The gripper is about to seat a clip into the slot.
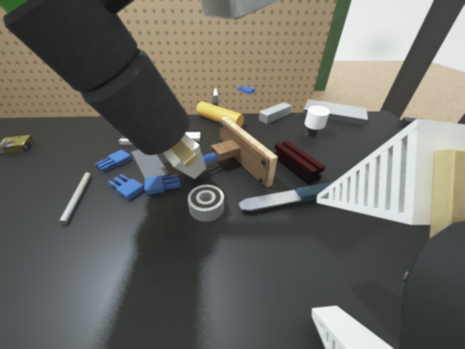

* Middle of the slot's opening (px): (215,153)
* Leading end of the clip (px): (214,155)
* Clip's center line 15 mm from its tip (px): (203,159)
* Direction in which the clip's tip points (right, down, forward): [0.82, -0.35, 0.45]
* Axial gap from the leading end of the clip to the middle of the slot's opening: 0.9 mm
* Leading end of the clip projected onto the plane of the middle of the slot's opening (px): (215,155)
